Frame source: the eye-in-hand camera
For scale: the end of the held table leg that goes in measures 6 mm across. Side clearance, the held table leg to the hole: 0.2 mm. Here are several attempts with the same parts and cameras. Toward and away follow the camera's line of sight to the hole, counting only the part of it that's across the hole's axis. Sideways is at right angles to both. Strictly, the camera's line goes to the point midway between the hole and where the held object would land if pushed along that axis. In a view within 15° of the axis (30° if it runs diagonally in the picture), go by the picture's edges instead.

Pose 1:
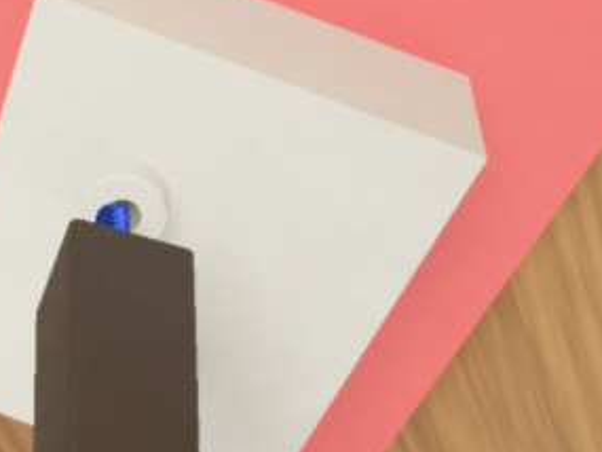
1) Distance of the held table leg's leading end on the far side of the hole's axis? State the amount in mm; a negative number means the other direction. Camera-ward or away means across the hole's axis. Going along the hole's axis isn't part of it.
-2.3

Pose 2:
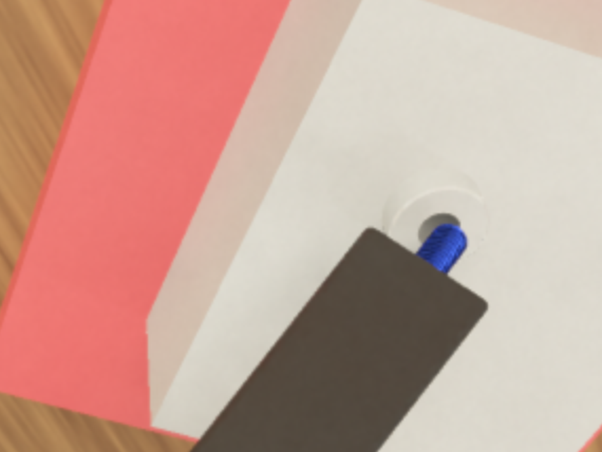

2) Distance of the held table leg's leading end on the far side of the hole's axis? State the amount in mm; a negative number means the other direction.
+1.0

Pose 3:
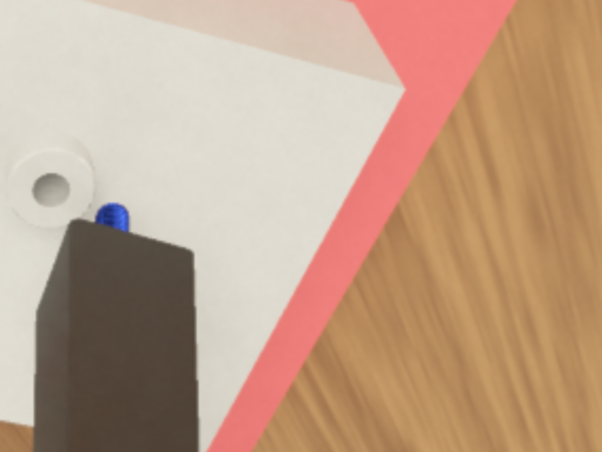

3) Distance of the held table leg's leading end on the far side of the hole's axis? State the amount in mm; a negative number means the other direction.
+6.6

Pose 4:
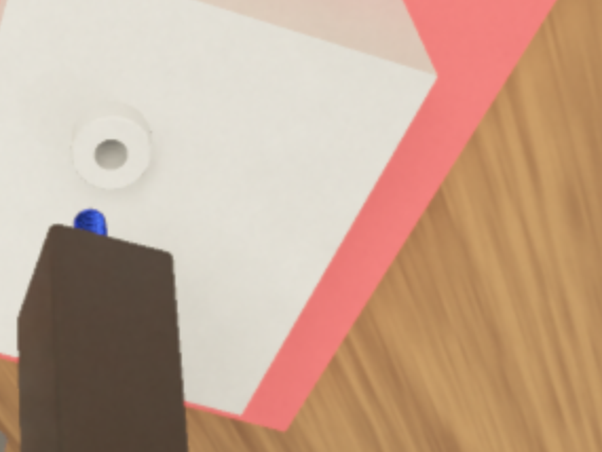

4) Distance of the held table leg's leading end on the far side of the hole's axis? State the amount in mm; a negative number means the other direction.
-1.1

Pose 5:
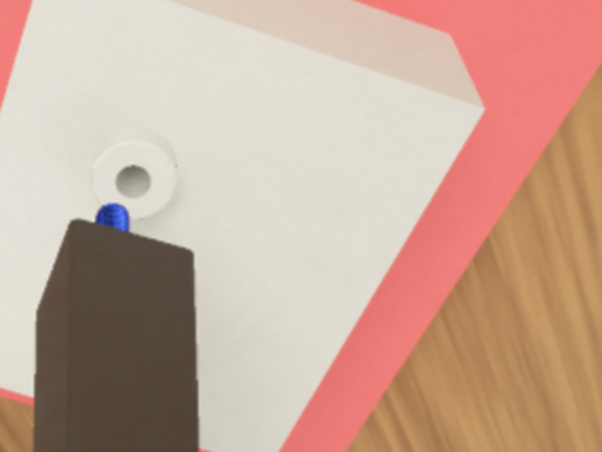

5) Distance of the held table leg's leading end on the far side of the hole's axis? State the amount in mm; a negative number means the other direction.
+0.8

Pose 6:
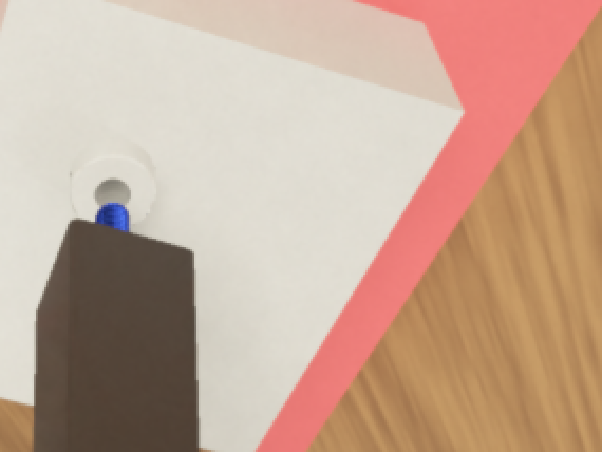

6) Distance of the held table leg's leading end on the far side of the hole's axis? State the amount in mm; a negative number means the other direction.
0.0

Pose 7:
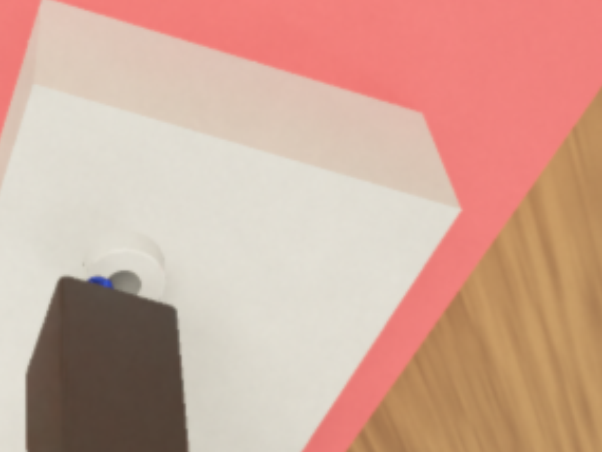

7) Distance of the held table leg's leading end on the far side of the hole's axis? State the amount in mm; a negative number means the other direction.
-1.9

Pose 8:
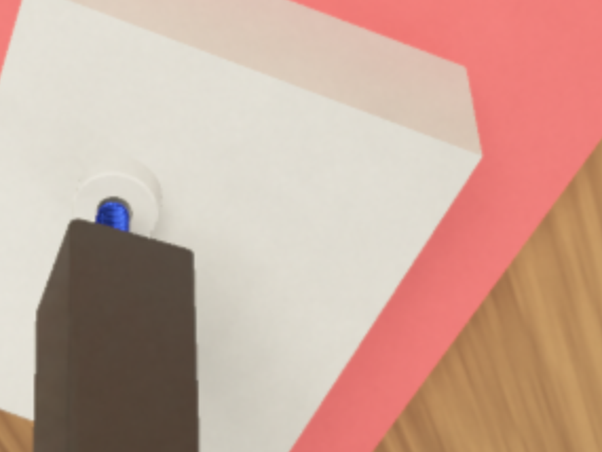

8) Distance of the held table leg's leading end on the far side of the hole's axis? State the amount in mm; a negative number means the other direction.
-1.4
